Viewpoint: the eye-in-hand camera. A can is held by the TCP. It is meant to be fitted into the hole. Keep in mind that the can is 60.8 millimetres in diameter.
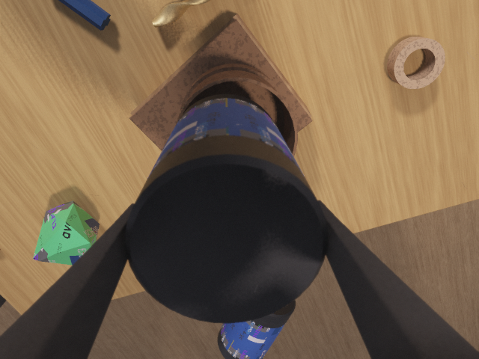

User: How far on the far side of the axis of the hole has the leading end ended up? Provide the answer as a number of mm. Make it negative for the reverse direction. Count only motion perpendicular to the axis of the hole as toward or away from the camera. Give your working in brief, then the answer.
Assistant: Leading end at (226, 147), hole at (236, 141)
Gap along the axis ≈ 4.9 mm
Pushed straight in, it lands at (226, 145)
Its miss has a component of 2.8 px away from the camera
Scale that way ≈ 1.65 px/mm
Offset = 2.8 / 1.65 = 1.7 mm
=> 1.7
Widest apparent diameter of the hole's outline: 117 px
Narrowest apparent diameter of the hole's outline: 112 px
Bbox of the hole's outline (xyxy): [177, 80, 294, 193]
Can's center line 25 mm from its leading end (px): (226, 163)
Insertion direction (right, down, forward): [-0.04, -0.41, 0.91]
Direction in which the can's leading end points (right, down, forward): [-0.04, -0.41, 0.91]
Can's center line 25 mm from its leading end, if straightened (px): (226, 163)
